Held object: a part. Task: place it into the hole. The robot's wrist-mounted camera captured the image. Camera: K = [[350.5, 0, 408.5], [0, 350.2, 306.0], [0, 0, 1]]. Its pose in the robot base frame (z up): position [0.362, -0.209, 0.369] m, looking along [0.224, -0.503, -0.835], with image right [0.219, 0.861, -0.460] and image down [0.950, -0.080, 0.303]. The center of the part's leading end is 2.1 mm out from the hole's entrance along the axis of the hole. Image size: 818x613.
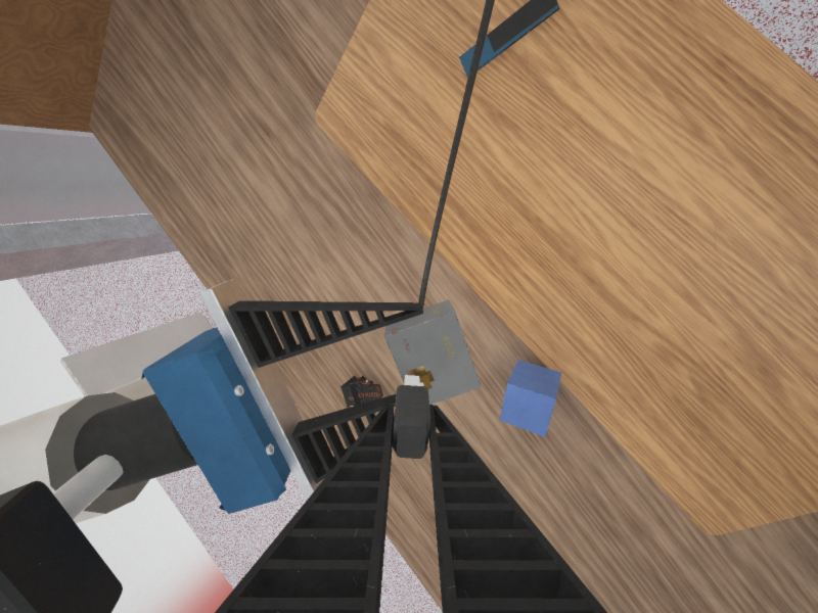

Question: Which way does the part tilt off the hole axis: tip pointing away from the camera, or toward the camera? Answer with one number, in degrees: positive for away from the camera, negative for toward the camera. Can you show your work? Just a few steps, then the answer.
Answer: If it were straight, the part would be seen about 28° from end-on
It's seen about 28° from end-on
Its tail end leans 28 - 28 = 0°
Answer: 0
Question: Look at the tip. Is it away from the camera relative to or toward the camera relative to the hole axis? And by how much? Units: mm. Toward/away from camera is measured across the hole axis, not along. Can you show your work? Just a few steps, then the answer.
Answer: Tip at [411, 386], hole at [420, 379]
Gap along the axis ≈ 2.1 mm
Pushed straight in, it lands at [411, 384]
Its miss has a component of 3.9 px away from the camera
Scale that way ≈ 1.93 px/mm
Offset = 3.9 / 1.93 = 2.0 mm
Answer: away, 2.0 mm
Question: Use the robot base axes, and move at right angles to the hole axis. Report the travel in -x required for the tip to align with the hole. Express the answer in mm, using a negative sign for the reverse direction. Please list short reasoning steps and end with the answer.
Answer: Move right ≈ 4.8 mm, along [0.12, 0.86, -0.49]
Move away from the camera ≈ -2.0 mm, along [0.99, -0.12, 0.02]
x: 4.8 × 0.12 + -2.0 × 0.99 = -1.4 mm
Answer: 1.4
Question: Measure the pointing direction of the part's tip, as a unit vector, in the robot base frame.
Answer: [-0.03, -0.46, -0.89]
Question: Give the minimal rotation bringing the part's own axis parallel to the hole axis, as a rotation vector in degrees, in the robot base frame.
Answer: [-2, 1, 0]
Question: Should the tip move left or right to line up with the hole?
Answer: right
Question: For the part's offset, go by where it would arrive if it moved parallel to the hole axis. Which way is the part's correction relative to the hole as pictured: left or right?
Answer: Right
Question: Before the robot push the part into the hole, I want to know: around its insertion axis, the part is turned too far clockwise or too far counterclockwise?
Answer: Too far clockwise
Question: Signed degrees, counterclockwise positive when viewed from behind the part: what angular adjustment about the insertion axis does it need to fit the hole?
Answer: +24
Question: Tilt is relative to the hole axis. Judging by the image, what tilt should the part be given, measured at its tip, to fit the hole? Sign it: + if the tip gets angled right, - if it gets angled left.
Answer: -2°
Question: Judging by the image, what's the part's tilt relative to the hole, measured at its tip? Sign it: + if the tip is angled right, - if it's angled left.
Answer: 2°
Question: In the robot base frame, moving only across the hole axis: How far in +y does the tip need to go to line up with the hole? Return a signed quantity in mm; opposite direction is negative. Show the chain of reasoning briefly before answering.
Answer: Move right ≈ 4.8 mm, along [0.12, 0.86, -0.49]
Move away from the camera ≈ -2.0 mm, along [0.99, -0.12, 0.02]
y: 4.8 × 0.86 + -2.0 × -0.12 = 4.4 mm
Answer: 4.4
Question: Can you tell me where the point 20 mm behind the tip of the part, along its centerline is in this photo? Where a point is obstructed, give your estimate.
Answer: [411, 410]
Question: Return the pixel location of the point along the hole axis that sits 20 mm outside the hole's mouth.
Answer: [423, 402]
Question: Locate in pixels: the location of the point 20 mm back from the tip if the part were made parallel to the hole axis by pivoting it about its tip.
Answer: [413, 410]
